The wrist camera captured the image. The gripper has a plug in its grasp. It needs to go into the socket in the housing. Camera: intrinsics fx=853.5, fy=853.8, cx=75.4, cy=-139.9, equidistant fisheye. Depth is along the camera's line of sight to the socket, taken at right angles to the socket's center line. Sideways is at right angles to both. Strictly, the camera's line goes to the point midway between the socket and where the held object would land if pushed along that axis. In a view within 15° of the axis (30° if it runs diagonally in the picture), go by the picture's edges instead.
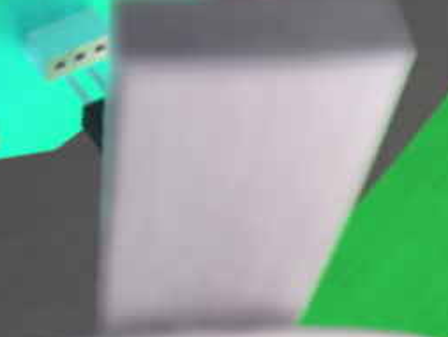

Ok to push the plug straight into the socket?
Yes. It's lined up and straight, so push it straight in.
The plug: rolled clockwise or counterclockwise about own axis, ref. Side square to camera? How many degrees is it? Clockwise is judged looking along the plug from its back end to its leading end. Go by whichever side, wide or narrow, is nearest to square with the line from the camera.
clockwise, 25°
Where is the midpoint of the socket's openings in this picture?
(80, 57)
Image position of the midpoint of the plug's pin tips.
(89, 69)
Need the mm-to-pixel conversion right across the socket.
6.6
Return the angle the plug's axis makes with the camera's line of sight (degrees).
55°
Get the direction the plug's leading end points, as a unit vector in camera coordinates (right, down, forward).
[-0.50, -0.48, 0.71]
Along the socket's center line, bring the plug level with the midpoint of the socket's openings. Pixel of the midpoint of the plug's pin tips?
(80, 57)
